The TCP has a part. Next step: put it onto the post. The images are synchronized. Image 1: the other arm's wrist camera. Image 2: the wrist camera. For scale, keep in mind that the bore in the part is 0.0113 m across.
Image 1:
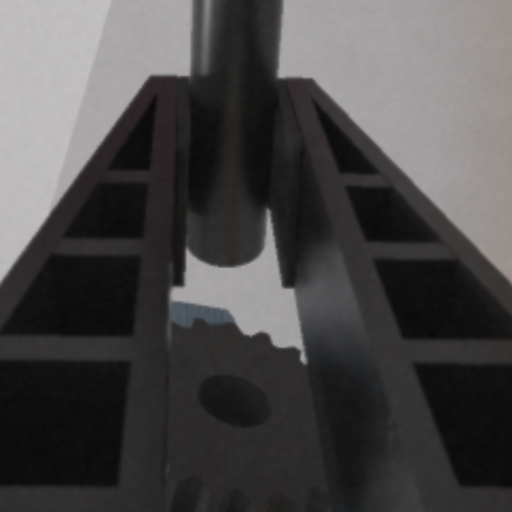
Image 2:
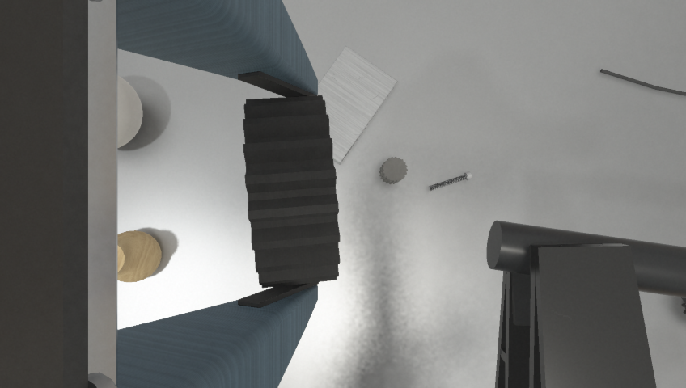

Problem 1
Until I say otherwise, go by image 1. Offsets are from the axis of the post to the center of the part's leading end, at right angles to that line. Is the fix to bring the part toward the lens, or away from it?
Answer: Toward the lens, 7.0 mm.
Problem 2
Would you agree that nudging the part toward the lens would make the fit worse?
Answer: No
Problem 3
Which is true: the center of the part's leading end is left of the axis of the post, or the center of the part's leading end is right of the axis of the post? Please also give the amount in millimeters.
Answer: right, 2.5 mm
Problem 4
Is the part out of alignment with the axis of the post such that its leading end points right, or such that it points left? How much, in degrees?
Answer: right, 10 deg
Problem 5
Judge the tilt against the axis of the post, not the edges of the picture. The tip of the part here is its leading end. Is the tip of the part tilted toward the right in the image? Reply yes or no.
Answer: yes
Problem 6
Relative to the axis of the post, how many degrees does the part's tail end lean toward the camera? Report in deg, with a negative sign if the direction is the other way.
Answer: 14
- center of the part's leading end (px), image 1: [234, 399]
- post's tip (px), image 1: [225, 239]
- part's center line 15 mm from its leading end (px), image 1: [211, 485]
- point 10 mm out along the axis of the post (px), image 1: [221, 299]
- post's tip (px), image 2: [493, 244]
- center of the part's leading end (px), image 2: [327, 188]
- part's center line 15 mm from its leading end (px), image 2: [258, 193]
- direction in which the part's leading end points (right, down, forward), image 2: [0.99, -0.08, 0.13]
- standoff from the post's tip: 36.0 mm
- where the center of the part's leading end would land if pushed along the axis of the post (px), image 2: [494, 211]
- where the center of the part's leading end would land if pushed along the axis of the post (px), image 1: [247, 204]
